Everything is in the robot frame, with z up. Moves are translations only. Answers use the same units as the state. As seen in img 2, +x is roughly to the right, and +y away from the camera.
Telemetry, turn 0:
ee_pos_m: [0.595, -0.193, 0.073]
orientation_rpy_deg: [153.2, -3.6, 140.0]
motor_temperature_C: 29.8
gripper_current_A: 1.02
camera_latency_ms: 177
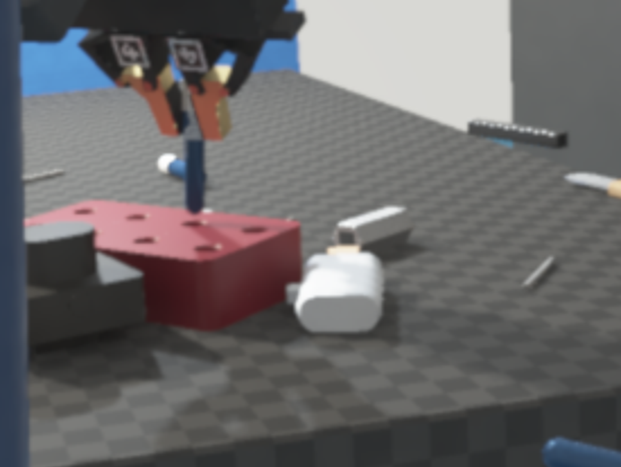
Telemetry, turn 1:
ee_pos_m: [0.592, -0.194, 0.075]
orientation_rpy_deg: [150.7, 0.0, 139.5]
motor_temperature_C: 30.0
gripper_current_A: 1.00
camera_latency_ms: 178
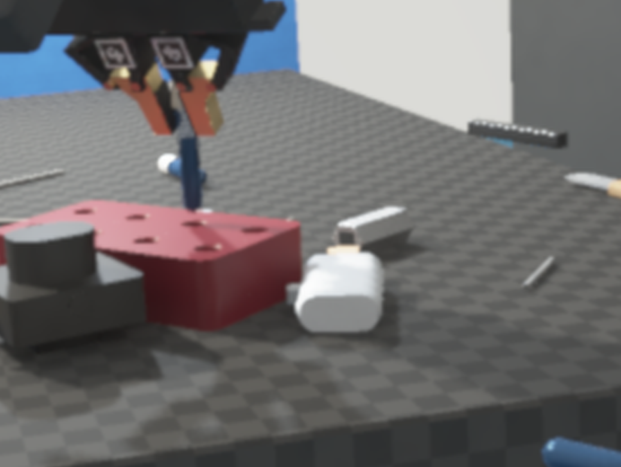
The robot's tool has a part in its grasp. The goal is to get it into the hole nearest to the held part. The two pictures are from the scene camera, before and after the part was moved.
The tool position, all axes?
[0.592, -0.194, 0.075]

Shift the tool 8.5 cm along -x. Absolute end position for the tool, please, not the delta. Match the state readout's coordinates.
[0.507, -0.194, 0.075]
